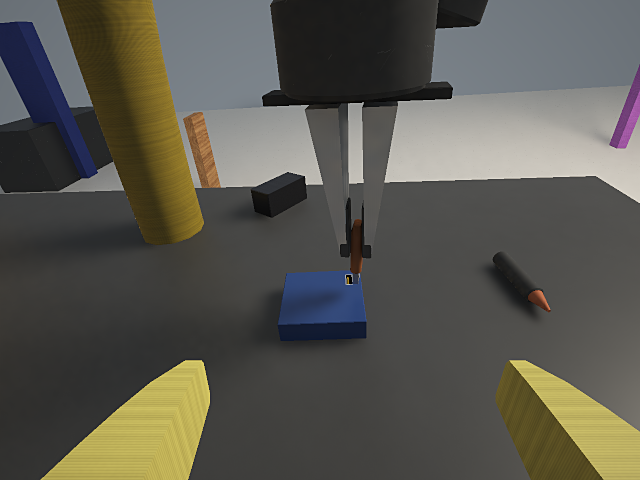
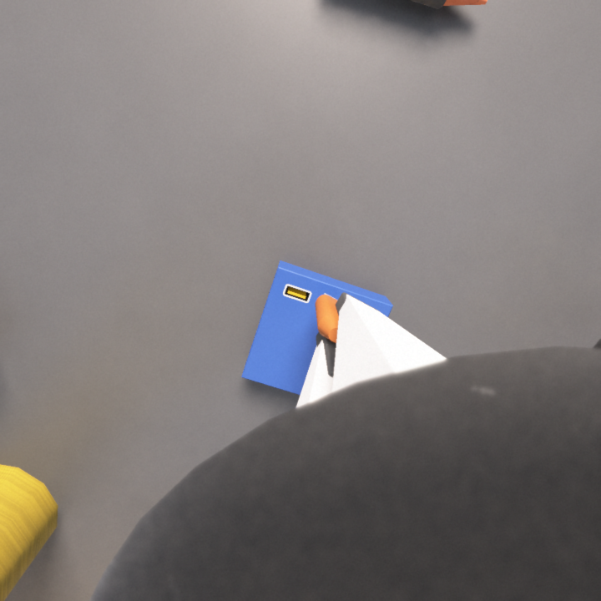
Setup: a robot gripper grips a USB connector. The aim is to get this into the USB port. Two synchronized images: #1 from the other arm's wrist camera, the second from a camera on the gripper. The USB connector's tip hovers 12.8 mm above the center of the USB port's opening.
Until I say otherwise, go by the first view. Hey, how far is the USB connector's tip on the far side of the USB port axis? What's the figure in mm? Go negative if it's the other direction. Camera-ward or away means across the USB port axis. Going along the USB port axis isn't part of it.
-16
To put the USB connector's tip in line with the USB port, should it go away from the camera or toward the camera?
Away
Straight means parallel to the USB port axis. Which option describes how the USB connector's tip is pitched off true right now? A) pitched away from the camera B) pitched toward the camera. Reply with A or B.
B
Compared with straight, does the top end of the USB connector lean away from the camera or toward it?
away
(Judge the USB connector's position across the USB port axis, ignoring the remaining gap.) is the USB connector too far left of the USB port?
no
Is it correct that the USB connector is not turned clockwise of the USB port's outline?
No
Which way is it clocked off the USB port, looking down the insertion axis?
Clockwise
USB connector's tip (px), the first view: x=356, y=279
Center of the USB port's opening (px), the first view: x=349, y=279
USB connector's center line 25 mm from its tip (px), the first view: x=356, y=252
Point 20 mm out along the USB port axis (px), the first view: x=348, y=260
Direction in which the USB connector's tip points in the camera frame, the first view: [0.03, 0.86, 0.50]
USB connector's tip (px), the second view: x=333, y=302
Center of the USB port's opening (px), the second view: x=297, y=293
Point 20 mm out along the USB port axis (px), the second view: x=296, y=305
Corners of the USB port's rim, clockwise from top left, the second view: x=287, y=285, x=310, y=293, x=307, y=301, x=284, y=294
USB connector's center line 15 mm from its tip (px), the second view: x=335, y=311
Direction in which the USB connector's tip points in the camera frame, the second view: [0.01, -0.25, 0.97]
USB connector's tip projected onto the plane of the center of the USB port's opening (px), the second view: x=330, y=295
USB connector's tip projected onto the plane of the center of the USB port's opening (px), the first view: x=356, y=292
